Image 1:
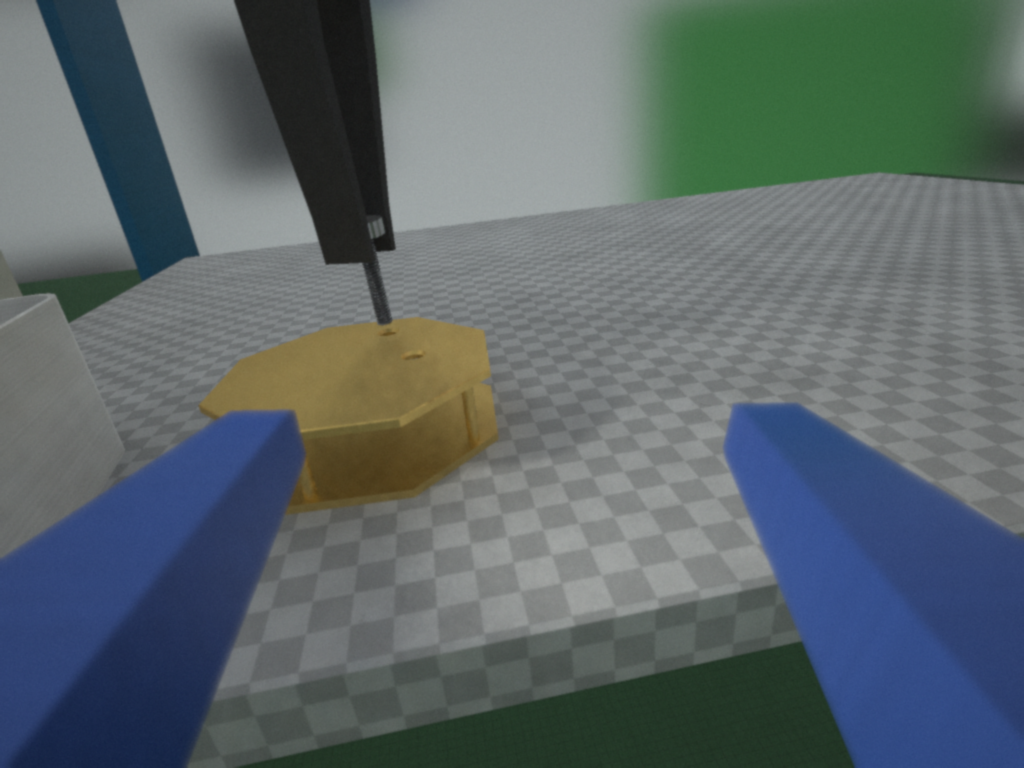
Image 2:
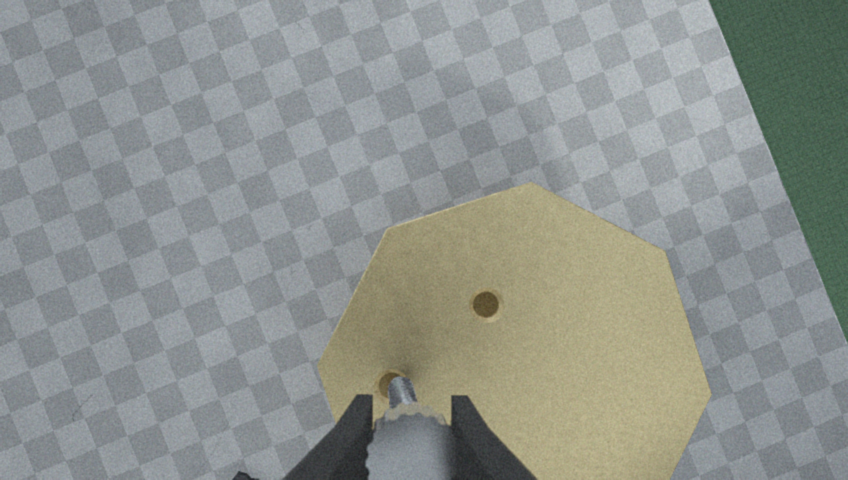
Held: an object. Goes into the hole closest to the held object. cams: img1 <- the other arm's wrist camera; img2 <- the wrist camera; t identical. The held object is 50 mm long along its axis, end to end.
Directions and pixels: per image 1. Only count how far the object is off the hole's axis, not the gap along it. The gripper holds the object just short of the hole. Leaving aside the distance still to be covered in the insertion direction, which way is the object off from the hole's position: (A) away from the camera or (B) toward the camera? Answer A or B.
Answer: B
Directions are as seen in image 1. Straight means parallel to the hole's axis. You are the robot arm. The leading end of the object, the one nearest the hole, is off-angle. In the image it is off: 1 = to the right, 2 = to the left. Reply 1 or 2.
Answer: 1
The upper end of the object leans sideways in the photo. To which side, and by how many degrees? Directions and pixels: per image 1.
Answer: Left, 2°
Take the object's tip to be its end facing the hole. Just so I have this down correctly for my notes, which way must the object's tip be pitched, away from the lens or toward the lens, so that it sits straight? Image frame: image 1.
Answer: Toward
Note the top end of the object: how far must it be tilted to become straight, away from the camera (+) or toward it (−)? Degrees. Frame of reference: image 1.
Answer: 4°
